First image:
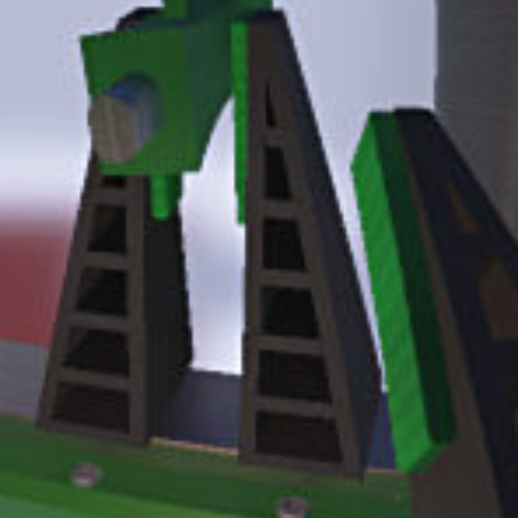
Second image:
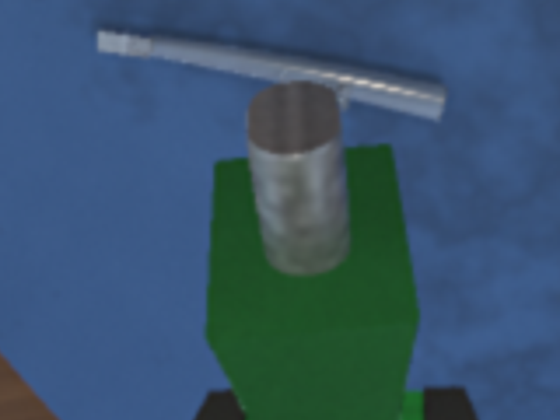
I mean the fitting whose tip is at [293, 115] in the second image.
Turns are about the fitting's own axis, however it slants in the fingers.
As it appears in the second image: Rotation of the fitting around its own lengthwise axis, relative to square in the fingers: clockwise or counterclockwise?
Counterclockwise
